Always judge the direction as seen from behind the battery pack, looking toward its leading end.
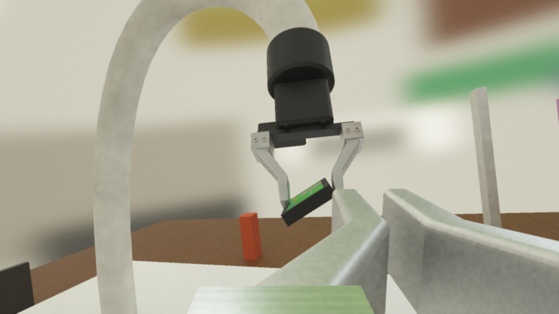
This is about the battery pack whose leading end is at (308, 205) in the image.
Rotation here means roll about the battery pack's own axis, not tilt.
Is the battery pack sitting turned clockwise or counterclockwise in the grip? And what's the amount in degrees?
27.8 degrees clockwise
